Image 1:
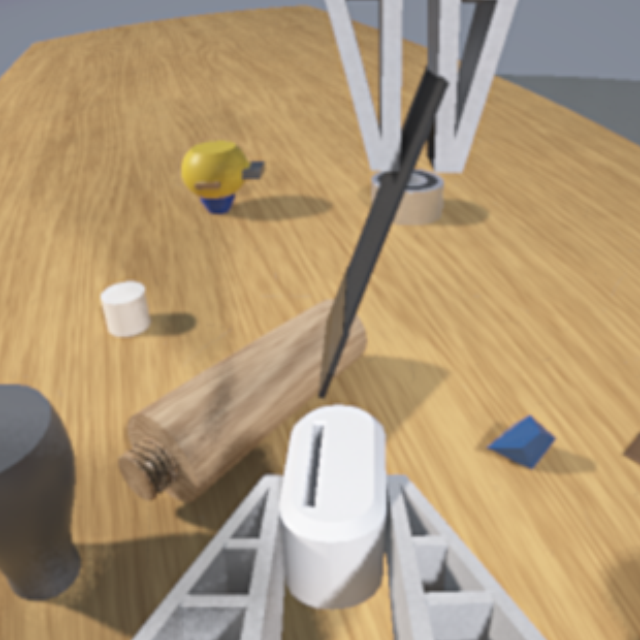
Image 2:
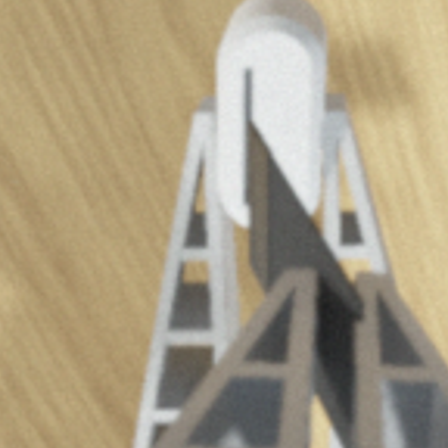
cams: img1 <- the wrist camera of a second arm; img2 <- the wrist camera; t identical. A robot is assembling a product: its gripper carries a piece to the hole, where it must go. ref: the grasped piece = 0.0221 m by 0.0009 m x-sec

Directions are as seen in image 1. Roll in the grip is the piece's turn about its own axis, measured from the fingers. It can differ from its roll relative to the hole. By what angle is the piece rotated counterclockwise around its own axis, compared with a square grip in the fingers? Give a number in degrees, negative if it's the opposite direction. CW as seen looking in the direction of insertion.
-1
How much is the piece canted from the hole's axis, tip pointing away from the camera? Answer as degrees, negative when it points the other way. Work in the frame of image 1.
4
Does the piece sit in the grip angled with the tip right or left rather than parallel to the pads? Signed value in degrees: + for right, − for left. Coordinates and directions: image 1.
-20
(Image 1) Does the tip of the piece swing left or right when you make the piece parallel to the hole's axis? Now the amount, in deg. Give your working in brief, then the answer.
Tip at (325, 356)
30 mm back along its center line: (400, 164)
If it were straight, that would be at (320, 148)
The difference has a component of 78.6 px right
At about 7.93 px/mm, that's 78.6 / 7.93 = 9.9 mm
Its rear end leans asin(9.9 / 30) = 19° that way, so its tip points left
So: Right, 19°
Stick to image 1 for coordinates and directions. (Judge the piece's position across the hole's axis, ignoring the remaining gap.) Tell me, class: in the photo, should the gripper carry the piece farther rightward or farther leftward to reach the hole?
It should carry it farther leftward.
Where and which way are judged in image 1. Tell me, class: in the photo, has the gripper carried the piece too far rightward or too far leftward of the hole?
It has carried it too far rightward.
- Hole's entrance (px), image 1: (314, 460)
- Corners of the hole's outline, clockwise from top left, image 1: (314, 422), (324, 422), (315, 506), (303, 505)
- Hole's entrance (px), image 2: (247, 138)
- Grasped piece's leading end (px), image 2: (250, 194)
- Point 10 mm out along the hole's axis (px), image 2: (241, 166)
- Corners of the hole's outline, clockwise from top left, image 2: (242, 67), (253, 67), (252, 206), (242, 205)
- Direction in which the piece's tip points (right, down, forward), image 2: [-0.36, -0.52, 0.78]
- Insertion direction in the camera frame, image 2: [-0.03, -0.49, 0.87]
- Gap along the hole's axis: 18.5 mm
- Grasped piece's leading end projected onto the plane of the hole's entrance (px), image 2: (261, 140)
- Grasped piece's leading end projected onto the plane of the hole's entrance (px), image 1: (328, 461)
